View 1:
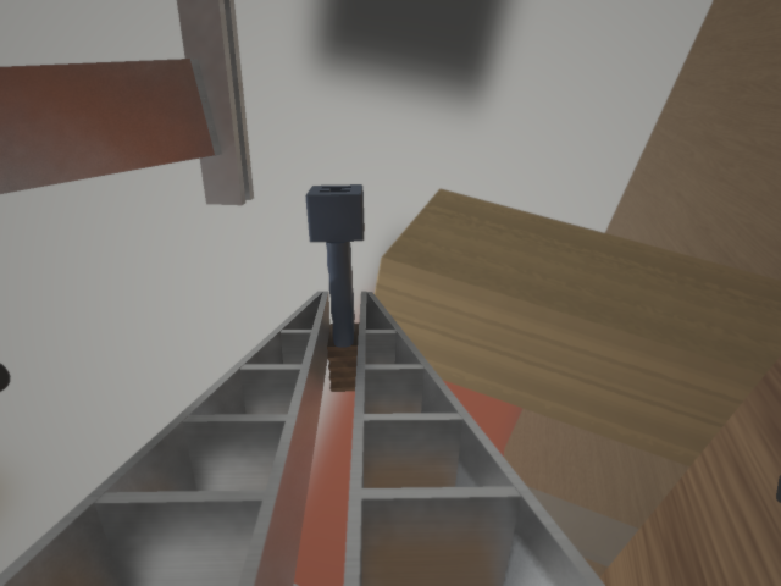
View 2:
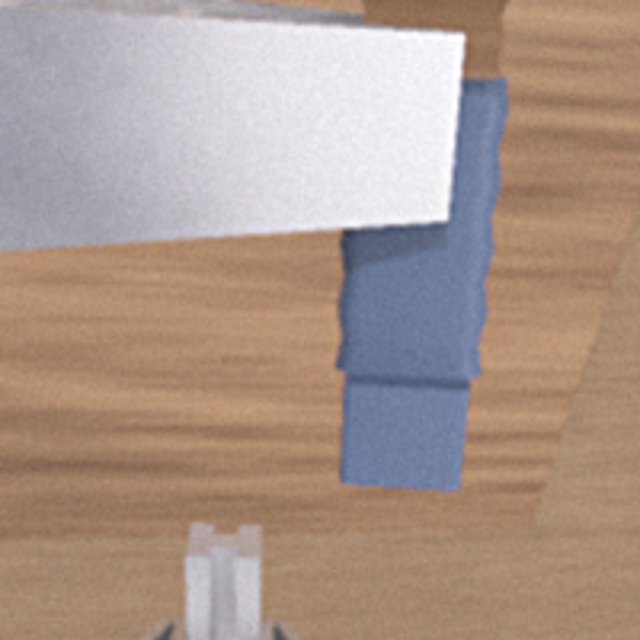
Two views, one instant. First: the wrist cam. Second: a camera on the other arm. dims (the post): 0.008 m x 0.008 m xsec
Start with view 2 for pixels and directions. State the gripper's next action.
Tilt the grasped workpiece's tail end 2.2° toward the viewer, pivoting on its leading end. Twist it 5.5° anticlockwise, as seen from its tail end. Move the grasped workpiece 20.6 mm to the left and 21.0 mm toward the viewer. Then push it straight on.

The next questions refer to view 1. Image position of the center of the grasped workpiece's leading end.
(335, 189)

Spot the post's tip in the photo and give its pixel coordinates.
(231, 201)

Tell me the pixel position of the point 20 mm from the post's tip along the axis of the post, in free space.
(240, 281)

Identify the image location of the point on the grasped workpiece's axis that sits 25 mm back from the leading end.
(341, 275)

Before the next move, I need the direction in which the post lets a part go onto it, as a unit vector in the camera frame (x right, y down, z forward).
[0.02, -0.91, -0.40]

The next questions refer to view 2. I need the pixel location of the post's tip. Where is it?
(224, 540)

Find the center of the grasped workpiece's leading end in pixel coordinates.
(400, 466)

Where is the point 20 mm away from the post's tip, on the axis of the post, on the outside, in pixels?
(222, 366)

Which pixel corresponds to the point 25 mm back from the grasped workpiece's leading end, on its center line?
(415, 263)

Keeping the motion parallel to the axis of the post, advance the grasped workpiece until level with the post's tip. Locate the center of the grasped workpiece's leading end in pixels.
(400, 470)

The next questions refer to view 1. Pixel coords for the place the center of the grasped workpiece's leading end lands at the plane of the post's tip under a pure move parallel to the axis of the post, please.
(335, 187)

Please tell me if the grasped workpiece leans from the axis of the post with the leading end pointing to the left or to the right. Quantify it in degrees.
2.1° left

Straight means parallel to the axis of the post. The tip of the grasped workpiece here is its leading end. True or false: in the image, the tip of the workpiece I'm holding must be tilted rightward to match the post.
True
